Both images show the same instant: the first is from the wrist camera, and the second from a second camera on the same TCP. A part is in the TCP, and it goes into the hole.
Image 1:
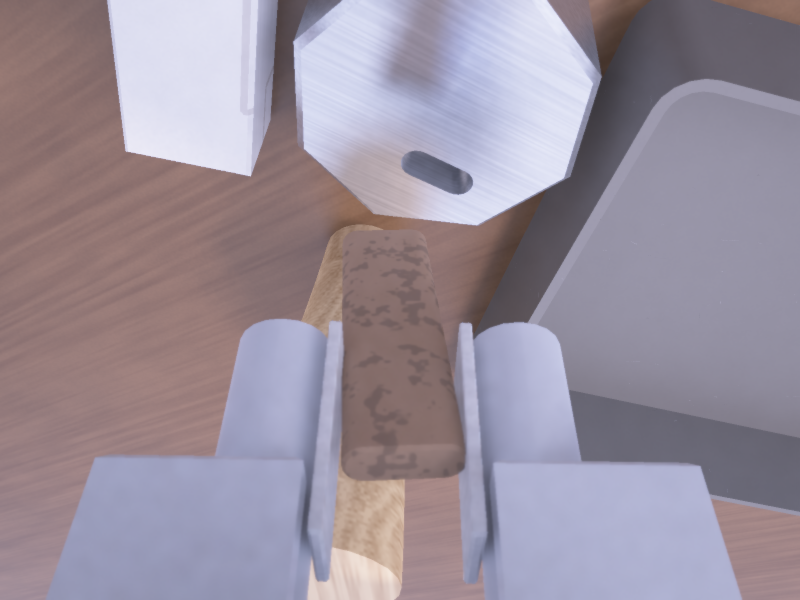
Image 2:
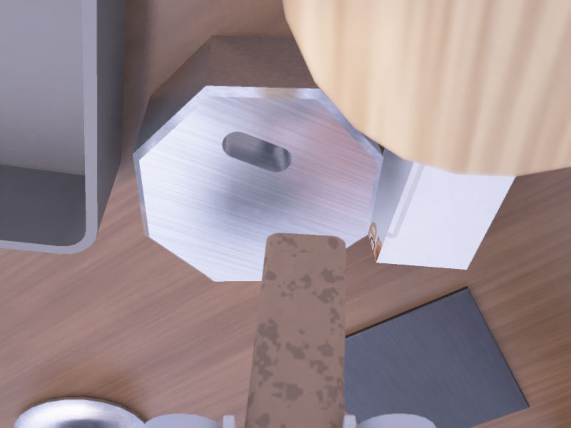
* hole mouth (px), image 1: (437, 173)
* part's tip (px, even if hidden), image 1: (384, 242)
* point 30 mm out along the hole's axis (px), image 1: (428, 280)
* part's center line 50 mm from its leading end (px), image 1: (402, 438)
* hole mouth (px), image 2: (257, 152)
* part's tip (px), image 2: (306, 241)
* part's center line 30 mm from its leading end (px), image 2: (295, 405)
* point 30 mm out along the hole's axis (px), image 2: (261, 243)
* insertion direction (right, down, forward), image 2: [-0.07, -0.62, 0.78]
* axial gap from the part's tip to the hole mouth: 25.4 mm
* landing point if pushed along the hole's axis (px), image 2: (294, 166)
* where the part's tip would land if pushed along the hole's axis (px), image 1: (397, 154)

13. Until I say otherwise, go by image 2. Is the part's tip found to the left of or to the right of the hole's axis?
right

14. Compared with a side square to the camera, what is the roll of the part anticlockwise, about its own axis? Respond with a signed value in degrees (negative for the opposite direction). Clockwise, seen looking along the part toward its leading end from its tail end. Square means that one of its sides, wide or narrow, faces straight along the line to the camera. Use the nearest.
+1

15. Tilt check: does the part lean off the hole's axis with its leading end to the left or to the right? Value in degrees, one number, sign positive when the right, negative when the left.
+9

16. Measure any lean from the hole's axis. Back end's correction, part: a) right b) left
a

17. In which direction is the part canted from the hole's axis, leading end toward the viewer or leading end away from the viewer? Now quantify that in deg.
toward, 16°

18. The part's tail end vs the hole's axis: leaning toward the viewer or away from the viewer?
away

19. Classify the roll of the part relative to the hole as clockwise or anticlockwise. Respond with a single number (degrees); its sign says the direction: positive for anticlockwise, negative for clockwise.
+26

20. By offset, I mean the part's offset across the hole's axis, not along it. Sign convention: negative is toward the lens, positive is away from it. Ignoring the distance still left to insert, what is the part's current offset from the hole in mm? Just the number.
4.6
